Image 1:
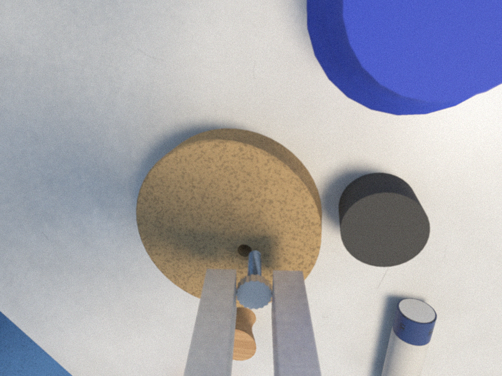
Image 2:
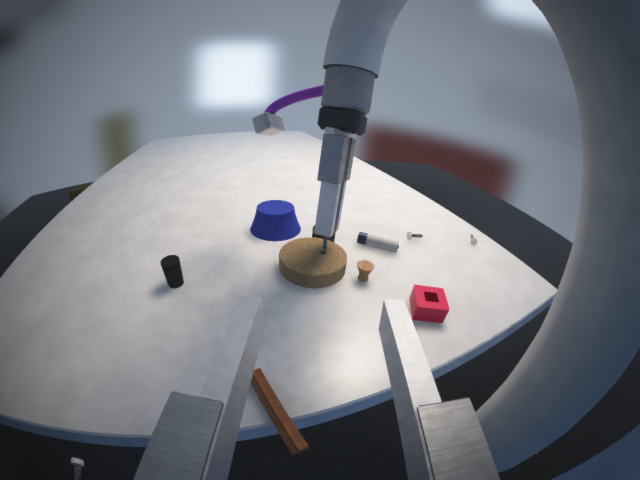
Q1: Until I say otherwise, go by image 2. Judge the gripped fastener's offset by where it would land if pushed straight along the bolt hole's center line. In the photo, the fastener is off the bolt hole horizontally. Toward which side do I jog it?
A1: The left side
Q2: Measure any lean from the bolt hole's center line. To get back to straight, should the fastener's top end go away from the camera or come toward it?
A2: Toward
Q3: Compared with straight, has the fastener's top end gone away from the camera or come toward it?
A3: Away
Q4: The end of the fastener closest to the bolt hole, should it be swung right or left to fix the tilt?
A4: It should be swung right.
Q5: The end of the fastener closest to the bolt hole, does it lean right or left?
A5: It leans left.
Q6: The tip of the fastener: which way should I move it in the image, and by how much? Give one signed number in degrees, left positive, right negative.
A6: -3°
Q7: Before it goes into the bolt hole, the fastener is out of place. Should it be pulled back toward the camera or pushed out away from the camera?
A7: Pulled back
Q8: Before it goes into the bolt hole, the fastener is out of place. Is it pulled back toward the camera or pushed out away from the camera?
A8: Pushed out
